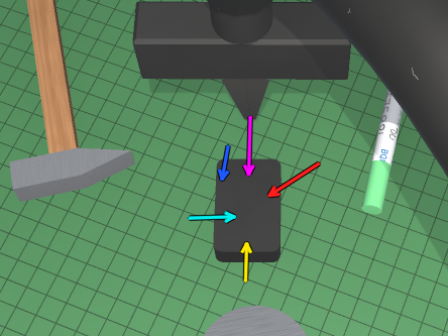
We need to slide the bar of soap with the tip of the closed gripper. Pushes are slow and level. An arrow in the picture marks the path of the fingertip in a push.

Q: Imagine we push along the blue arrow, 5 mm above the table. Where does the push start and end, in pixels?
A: From (228, 146) to (222, 179)

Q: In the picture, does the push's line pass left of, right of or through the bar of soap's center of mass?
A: Left of it

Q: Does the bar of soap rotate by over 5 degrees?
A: Yes
